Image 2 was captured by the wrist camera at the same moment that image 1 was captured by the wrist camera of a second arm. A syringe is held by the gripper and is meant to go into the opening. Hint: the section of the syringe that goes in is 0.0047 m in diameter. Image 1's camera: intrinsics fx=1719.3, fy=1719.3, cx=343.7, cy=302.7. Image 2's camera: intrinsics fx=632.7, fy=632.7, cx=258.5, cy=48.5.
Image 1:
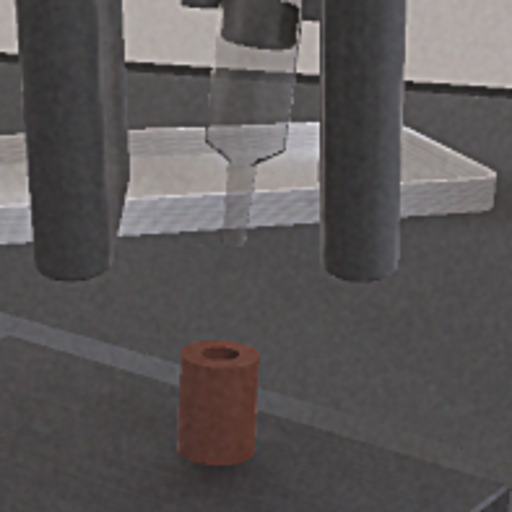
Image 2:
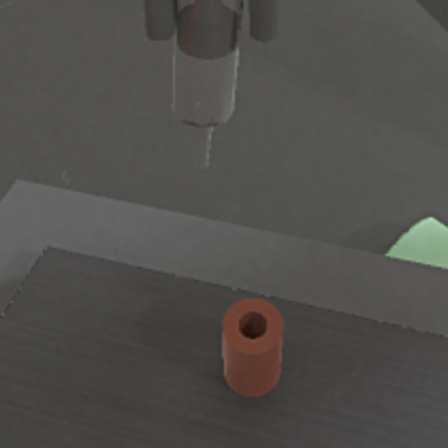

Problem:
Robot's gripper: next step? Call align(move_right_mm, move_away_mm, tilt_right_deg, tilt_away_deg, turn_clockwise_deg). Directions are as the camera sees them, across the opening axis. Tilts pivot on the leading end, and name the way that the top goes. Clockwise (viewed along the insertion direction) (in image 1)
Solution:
align(-1.1, -39.7, -4, 1, 0)
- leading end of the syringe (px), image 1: (232, 243)
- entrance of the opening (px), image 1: (220, 353)
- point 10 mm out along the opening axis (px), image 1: (223, 288)
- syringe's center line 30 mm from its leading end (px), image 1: (254, 66)
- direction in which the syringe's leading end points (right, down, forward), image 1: [-0.14, 0.93, 0.34]
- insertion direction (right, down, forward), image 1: [-0.07, 0.95, 0.32]
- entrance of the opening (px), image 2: (253, 325)
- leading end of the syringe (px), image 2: (199, 163)
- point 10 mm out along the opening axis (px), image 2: (253, 293)
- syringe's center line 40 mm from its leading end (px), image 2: (208, 17)
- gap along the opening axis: 5 mm
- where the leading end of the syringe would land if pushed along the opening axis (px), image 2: (200, 178)
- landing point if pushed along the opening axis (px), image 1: (231, 270)
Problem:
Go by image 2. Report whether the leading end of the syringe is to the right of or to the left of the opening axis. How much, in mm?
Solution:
left, 10 mm
